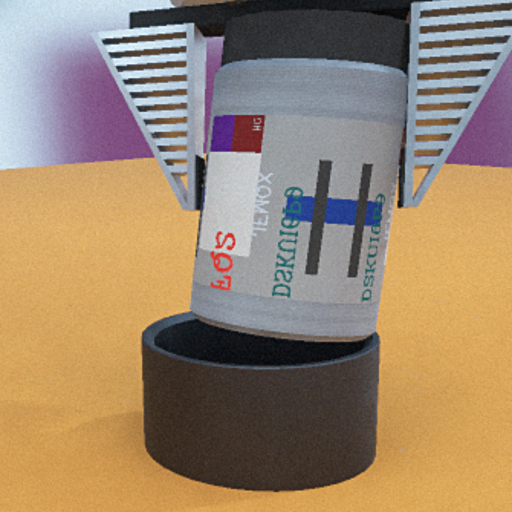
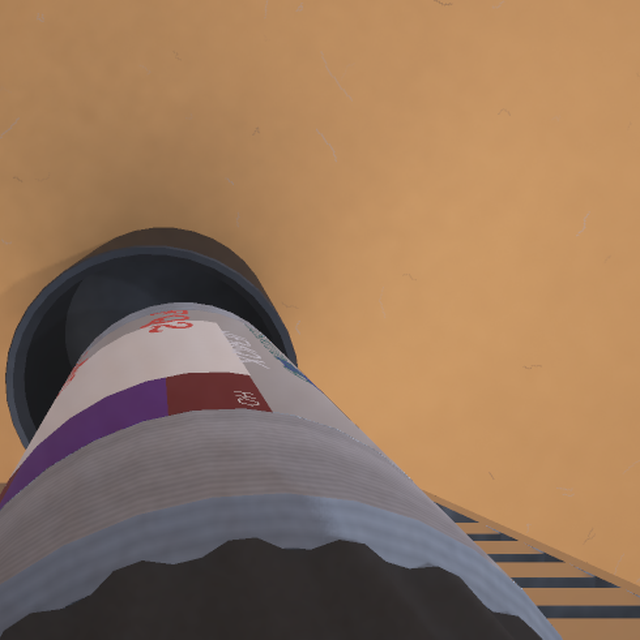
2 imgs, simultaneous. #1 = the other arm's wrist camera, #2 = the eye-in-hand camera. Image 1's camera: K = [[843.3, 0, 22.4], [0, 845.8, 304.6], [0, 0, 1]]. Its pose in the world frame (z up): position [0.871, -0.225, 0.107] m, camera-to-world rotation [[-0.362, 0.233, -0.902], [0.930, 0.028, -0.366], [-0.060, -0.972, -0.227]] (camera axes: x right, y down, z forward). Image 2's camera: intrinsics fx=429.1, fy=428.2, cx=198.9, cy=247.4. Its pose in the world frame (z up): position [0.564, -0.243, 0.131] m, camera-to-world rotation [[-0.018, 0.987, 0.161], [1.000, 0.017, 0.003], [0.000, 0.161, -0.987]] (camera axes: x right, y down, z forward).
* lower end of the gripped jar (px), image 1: (278, 324)
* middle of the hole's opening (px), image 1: (256, 332)
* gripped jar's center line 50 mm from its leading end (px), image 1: (300, 154)
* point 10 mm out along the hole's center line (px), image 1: (256, 300)
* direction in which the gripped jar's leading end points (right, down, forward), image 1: [-0.08, 0.98, 0.16]
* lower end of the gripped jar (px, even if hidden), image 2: (180, 415)
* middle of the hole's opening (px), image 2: (152, 390)
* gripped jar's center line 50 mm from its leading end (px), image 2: (206, 606)
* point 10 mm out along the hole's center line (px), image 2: (147, 413)
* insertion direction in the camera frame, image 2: [0.00, -0.16, 0.99]
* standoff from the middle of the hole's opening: 3.9 mm
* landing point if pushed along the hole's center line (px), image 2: (181, 406)
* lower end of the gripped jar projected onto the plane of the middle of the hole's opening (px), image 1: (278, 337)
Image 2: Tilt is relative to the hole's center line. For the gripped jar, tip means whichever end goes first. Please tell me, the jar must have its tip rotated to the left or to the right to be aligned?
To the right.
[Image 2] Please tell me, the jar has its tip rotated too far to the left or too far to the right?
Too far to the left.
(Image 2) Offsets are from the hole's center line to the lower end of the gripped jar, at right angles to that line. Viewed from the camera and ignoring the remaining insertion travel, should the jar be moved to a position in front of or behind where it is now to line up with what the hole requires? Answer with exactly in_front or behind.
in_front
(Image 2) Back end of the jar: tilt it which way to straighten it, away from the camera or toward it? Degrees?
Away from the camera, 7°
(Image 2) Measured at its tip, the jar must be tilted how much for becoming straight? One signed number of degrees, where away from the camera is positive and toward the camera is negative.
-7°
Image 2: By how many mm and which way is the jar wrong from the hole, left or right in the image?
7.3 mm right
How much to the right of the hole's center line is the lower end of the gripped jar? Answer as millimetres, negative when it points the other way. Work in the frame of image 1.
6.5
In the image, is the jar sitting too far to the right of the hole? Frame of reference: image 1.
Yes
